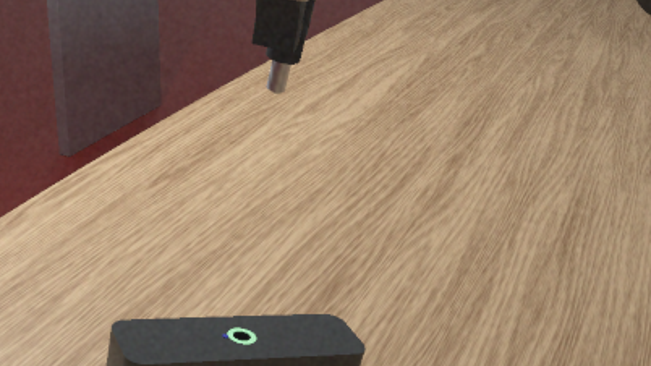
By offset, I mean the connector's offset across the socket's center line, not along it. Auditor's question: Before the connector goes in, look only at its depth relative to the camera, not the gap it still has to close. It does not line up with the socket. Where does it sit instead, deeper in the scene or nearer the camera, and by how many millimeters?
Deeper in the scene, 4.7 mm
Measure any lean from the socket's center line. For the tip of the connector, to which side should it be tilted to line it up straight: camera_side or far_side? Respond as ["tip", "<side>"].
["tip", "camera_side"]
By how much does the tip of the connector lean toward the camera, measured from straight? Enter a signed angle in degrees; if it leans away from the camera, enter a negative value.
-11°
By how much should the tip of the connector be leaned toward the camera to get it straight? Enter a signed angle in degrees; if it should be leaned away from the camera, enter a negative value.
11°
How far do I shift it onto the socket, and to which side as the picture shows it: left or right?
5.7 mm to the right
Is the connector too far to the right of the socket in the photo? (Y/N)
N
